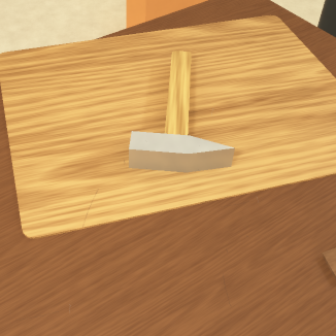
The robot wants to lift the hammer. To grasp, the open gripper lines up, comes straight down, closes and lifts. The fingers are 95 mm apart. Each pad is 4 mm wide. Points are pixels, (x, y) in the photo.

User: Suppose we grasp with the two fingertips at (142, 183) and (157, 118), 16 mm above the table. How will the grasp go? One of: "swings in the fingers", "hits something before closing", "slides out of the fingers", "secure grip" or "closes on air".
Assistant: secure grip
